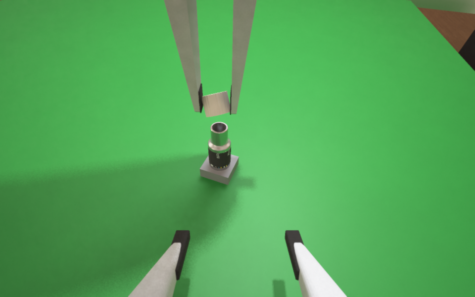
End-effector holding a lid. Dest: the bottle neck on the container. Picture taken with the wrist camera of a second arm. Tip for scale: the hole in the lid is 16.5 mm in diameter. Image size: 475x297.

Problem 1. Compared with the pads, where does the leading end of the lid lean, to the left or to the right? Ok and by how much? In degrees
15 deg right
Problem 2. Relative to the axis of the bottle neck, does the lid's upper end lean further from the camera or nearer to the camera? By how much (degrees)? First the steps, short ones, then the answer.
If it were straight, the lid would be seen about 54° from end-on
It's seen about 85° from end-on
Its upper end leans 85 - 54 = 31° further from the camera, so its leading end points nearer to the camera
So: 31 deg further
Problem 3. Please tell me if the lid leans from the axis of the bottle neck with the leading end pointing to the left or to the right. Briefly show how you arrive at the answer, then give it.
Leading end at (218, 113)
10 mm back along its center line: (216, 102)
If it were straight, that would be at (218, 104)
The difference has a component of 2.6 px to the left
At about 1.2 px/mm, that's 2.6 / 1.2 = 2.2 mm
Its upper end leans asin(2.2 / 10) = 13° that way, so its leading end points to the right
So: right
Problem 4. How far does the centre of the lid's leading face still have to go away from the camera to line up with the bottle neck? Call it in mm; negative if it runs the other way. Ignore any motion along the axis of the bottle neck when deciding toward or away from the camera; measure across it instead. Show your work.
Leading end at (218, 113), bottle neck at (219, 127)
Gap along the axis ≈ 16.3 mm
Pushed straight on, it lands at (219, 128)
Its miss has a component of 1.3 px nearer to the camera
Scale that way ≈ 0.71 px/mm
Offset = 1.3 / 0.71 = 1.8 mm
So: 1.8
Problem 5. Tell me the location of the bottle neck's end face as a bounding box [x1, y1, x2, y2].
[210, 121, 228, 133]
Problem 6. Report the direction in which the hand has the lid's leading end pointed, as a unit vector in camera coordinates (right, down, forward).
[0.21, 0.94, 0.25]
